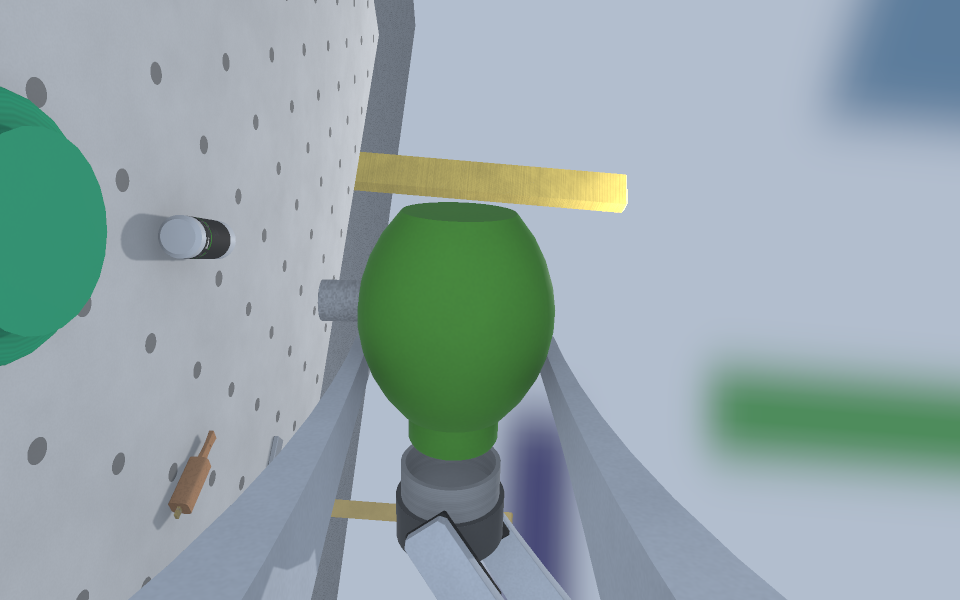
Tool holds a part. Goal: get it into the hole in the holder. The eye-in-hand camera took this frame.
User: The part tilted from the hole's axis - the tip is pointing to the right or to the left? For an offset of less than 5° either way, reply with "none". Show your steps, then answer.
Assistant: Tip at [453, 436]
50 mm back along its center line: [458, 257]
If it were straight, that would be at [456, 257]
The difference has a component of 1.8 px to the right
At about 4.08 px/mm, that's 1.8 / 4.08 = 0.4 mm
Its tail end leans asin(0.4 / 50) = 0° that way
=> none
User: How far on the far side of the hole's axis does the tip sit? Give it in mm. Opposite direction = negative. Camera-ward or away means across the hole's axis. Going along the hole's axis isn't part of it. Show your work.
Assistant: Tip at [453, 436], hole at [451, 459]
Gap along the axis ≈ 11.6 mm
Pushed straight in, it lands at [452, 473]
Its miss has a component of 13.7 px nearer to the camera
Scale that way ≈ 2.04 px/mm
Offset = 13.7 / 2.04 = 6.7 mm
=> -6.7
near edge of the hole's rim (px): [450, 487]
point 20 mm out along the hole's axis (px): [452, 397]
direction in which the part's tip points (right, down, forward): [-0.04, 0.95, 0.31]
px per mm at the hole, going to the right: 3.5
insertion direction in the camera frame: [-0.03, 0.95, 0.31]
